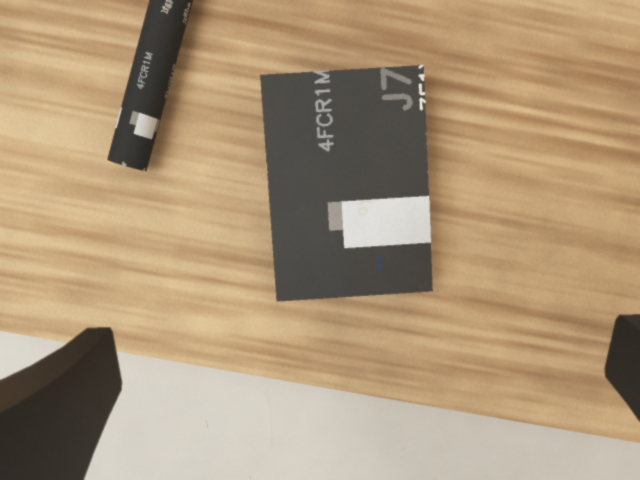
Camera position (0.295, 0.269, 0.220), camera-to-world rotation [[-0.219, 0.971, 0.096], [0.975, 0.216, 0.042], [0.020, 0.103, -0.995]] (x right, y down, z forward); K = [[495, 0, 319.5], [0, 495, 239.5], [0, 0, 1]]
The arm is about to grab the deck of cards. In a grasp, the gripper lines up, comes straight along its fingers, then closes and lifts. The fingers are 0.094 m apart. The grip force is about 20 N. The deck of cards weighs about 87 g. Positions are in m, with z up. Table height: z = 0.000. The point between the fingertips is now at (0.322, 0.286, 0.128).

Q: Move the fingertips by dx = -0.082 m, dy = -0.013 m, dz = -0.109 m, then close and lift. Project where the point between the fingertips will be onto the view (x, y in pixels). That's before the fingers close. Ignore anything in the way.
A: (349, 56)

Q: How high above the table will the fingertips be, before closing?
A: 0.019 m

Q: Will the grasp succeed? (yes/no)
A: no

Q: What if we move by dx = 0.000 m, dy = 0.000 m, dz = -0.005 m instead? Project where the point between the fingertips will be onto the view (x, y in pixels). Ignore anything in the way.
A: (363, 342)

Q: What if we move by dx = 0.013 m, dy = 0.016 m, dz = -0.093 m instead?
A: (372, 312)

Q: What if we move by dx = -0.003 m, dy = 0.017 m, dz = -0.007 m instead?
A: (447, 340)

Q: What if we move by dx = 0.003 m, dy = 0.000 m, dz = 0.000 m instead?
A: (362, 364)
